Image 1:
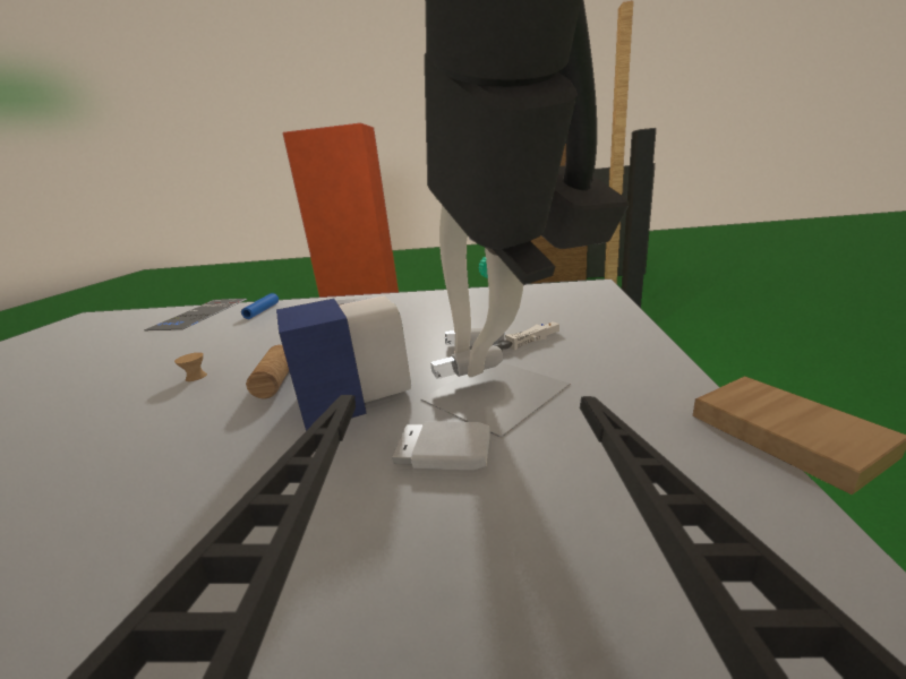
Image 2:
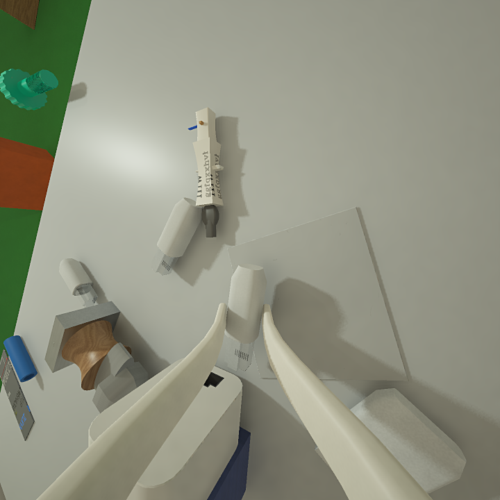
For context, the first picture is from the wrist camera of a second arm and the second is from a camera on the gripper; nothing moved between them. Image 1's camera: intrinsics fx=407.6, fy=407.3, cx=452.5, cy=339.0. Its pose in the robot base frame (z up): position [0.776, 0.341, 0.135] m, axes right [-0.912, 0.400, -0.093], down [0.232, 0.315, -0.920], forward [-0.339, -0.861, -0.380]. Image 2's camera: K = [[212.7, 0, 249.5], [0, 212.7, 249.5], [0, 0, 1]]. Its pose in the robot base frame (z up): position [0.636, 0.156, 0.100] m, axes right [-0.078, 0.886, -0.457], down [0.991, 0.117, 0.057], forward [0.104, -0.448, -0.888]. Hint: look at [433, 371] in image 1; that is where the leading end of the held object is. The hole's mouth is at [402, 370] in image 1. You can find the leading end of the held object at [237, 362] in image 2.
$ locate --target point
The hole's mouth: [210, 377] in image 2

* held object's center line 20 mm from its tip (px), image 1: [461, 363]
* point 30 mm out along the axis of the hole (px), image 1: [442, 359]
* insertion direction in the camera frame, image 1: [-0.91, 0.23, -0.34]
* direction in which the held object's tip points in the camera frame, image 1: [-0.94, 0.23, -0.27]
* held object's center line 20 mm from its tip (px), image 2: [242, 324]
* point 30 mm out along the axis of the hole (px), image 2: [213, 324]
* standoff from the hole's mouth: 1.6 cm
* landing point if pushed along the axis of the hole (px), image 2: [235, 393]
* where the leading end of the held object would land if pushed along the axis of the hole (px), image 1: [409, 377]
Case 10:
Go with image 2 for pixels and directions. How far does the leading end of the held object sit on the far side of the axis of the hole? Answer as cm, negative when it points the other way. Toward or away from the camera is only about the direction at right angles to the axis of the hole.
-1.1
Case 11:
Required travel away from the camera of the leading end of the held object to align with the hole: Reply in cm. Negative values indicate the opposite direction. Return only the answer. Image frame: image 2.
+1.1
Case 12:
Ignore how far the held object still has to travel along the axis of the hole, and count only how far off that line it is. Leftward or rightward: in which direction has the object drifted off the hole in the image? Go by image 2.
Rightward
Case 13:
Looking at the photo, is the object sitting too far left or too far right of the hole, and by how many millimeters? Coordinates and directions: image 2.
Too far right, 13 mm
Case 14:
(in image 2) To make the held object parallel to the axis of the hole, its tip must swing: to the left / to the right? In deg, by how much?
3.0 degrees right
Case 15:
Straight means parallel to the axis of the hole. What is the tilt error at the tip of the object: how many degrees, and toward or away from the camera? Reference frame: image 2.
3.2° away from the camera
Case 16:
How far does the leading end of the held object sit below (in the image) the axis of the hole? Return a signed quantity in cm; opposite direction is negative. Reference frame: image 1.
+0.6
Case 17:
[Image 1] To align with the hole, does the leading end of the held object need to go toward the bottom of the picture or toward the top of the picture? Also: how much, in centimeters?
0.6 cm up
